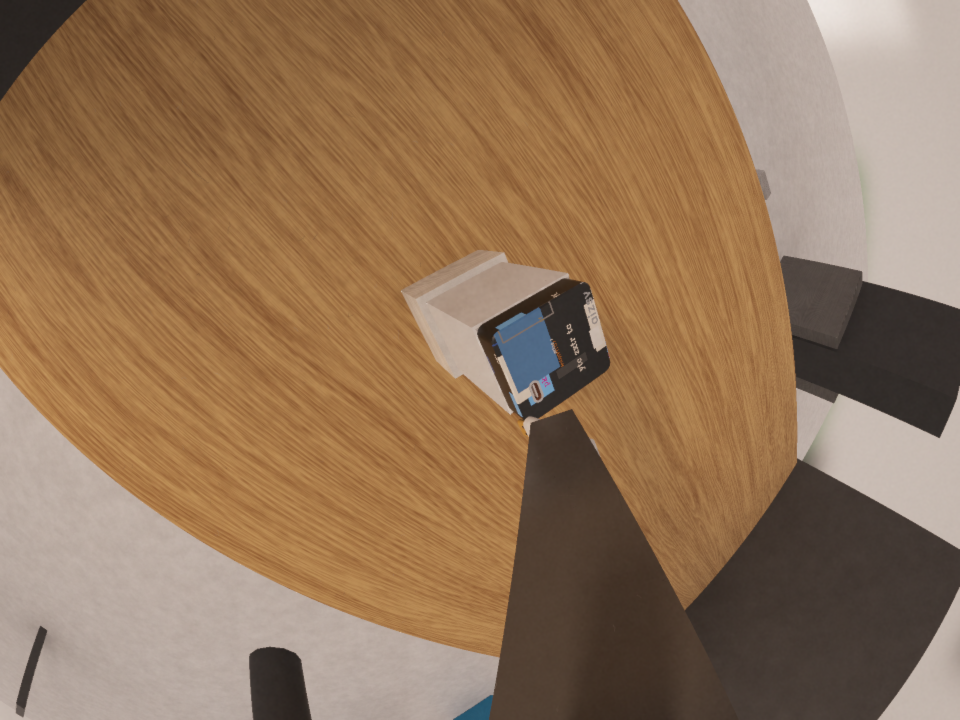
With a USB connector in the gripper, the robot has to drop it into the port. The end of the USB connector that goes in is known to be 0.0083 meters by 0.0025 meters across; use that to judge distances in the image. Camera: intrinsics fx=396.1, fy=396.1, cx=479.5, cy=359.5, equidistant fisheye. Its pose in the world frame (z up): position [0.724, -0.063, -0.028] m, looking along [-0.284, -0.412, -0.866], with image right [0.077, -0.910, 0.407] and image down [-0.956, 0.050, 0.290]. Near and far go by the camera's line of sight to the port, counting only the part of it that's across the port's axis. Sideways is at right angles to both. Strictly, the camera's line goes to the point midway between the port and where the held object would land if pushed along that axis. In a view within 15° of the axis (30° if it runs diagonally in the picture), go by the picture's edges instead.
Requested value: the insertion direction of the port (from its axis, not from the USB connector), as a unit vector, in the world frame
[0.00, 0.00, -1.00]
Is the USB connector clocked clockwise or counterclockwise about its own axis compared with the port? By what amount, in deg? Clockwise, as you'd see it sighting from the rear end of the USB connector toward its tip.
0°
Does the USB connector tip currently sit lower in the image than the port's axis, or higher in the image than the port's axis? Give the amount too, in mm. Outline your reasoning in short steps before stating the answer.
Tip at (522,427), port at (536,391)
Gap along the axis ≈ 3.5 mm
Pushed straight in, it lands at (518,423)
Its miss has a component of 36.5 px down in the image
Scale that way ≈ 2.37 px/mm
Offset = 36.5 / 2.37 = 15.4 mm
Final answer: Lower, 15.4 mm
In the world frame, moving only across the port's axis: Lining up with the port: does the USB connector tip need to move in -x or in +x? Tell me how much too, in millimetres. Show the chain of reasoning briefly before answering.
Move down in the image ≈ -15.4 mm, along [-0.80, 0.60, 0.00]
Move away from the camera ≈ -2.8 mm, along [-0.60, -0.80, 0.00]
x: -15.4 × -0.8 + -2.8 × -0.6 = 14.0 mm
Final answer: +x, 14.0 mm
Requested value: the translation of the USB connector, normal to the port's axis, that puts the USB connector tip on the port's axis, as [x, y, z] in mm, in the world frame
[13.9, -7.1, 0.0]
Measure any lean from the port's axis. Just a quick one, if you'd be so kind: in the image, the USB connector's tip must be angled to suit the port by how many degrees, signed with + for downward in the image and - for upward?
-12°
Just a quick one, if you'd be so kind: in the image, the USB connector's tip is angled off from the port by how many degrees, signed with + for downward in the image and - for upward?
+12°
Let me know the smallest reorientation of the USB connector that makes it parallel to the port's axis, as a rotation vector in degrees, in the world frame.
[-6, -11, 0]
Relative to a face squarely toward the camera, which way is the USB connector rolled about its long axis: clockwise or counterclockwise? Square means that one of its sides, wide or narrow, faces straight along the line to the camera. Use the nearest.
Clockwise
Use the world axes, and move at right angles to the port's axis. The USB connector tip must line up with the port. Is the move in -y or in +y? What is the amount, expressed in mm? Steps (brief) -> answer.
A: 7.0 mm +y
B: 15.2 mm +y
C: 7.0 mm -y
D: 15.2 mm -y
Move down in the image ≈ -15.4 mm, along [-0.80, 0.60, 0.00]
Move away from the camera ≈ -2.8 mm, along [-0.60, -0.80, 0.00]
y: -15.4 × 0.6 + -2.8 × -0.8 = -7.0 mm
Final answer: C
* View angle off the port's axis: 39°
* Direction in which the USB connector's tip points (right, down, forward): [-0.50, -0.10, 0.86]
